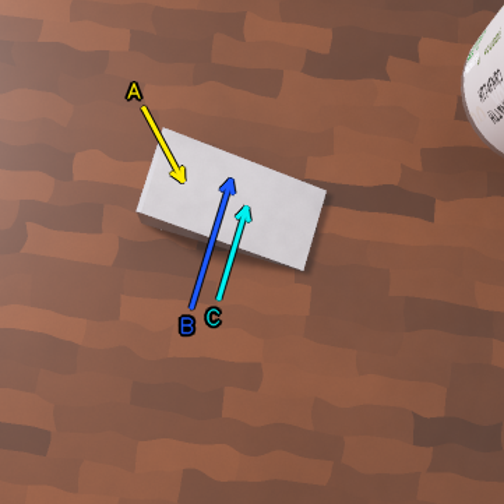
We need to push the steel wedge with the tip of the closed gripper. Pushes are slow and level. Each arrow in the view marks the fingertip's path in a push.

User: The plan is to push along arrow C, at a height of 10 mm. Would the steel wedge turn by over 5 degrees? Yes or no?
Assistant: Yes
